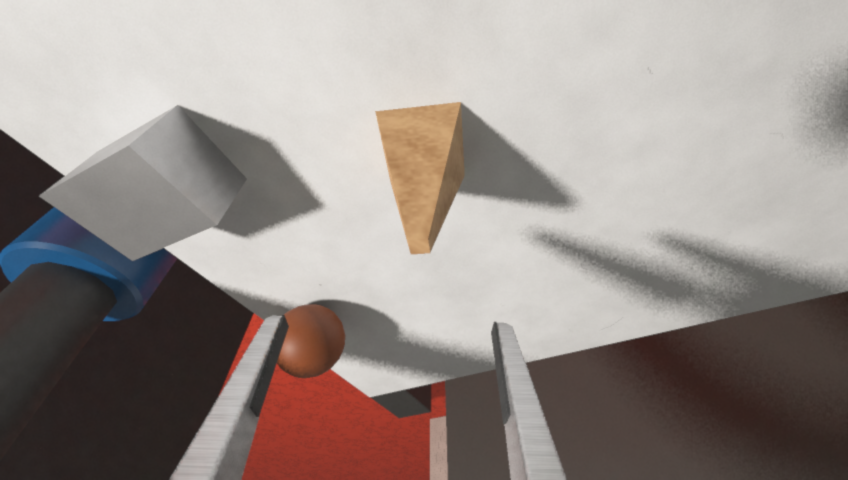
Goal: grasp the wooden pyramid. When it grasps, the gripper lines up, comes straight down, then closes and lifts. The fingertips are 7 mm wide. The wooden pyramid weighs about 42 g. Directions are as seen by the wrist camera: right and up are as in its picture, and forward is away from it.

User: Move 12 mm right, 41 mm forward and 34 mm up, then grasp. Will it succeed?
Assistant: No.

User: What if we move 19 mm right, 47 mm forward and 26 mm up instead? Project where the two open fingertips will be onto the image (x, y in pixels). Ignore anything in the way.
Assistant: (360, 247) and (512, 252)

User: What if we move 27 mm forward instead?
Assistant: (309, 307) and (481, 312)

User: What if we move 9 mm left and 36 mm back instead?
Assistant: (202, 349) and (481, 358)
